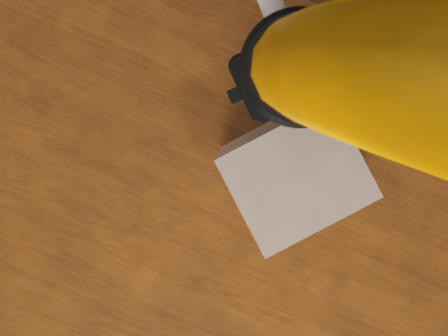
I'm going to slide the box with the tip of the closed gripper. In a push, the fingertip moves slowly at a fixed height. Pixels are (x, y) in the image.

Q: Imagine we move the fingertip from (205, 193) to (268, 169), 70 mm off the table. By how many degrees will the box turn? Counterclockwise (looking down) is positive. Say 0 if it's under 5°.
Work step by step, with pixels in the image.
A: In the image, it goes mostly right.
The center of mass is at (294, 169). Projected to the push's height, it's at (297, 176).
The push's line passes above the center of mass.
Pushing right, above the center of mass, turns it clockwise.
Answer: -10
